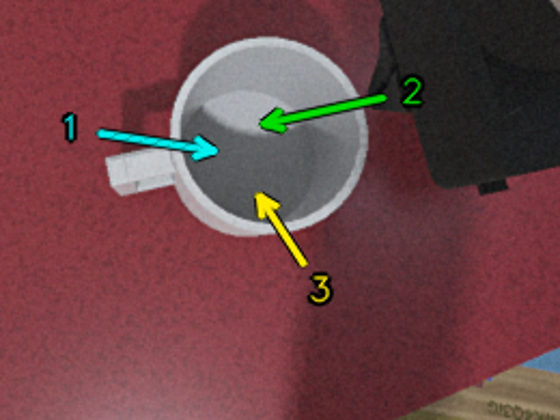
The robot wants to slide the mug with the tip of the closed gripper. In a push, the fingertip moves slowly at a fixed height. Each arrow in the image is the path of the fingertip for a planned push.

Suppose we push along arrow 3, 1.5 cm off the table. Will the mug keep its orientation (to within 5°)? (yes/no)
yes
